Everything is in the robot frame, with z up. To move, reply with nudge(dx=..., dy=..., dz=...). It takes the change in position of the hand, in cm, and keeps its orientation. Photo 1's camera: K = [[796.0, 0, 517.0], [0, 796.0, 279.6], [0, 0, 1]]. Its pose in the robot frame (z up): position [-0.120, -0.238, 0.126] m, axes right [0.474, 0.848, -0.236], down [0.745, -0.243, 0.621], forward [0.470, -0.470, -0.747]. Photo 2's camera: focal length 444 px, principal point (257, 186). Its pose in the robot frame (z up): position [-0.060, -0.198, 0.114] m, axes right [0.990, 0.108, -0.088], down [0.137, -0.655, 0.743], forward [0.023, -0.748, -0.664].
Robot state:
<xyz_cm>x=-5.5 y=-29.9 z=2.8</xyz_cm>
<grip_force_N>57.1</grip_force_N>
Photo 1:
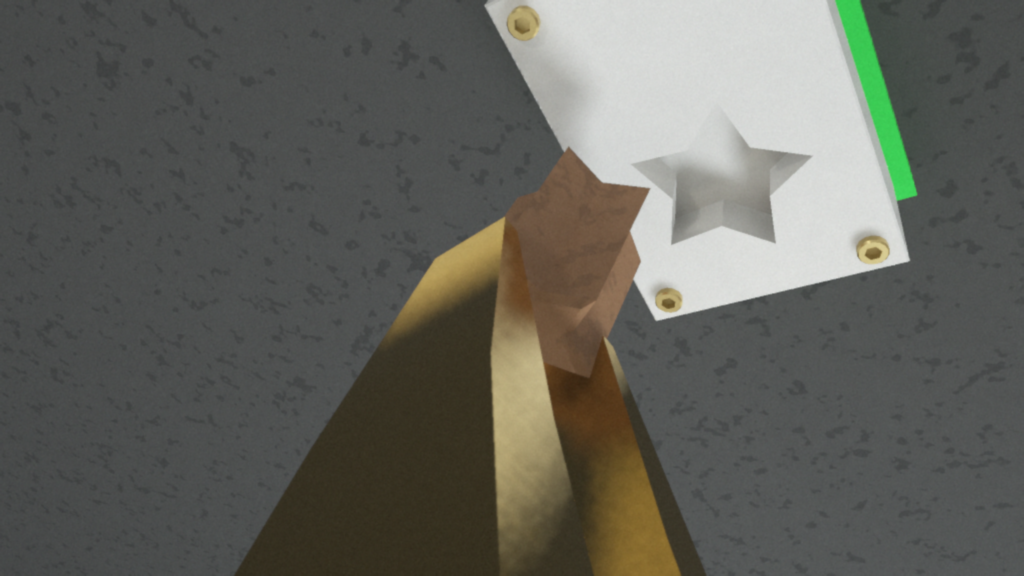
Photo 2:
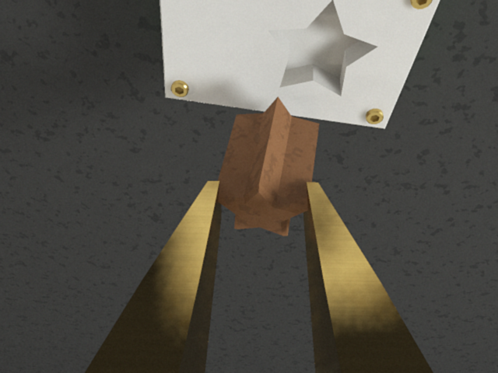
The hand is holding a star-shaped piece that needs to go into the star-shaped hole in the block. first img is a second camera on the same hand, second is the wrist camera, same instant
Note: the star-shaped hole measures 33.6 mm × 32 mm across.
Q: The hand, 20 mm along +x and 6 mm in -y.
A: nudge(dx=2.0, dy=-0.6, dz=0.0)

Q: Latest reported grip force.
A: 57.1 N
